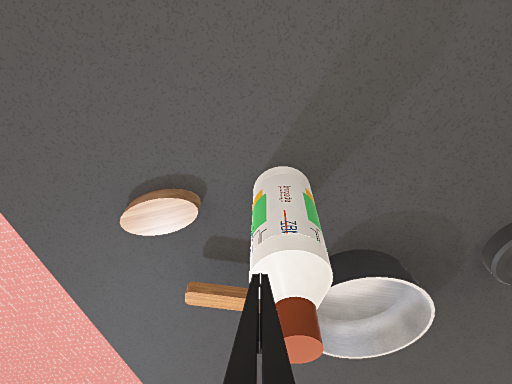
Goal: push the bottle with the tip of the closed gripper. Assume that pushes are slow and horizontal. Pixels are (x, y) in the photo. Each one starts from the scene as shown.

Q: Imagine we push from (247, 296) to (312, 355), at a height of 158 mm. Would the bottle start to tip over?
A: Yes

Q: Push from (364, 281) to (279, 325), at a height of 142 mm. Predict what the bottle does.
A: It starts to tip over.

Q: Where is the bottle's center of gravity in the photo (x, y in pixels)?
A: (286, 235)
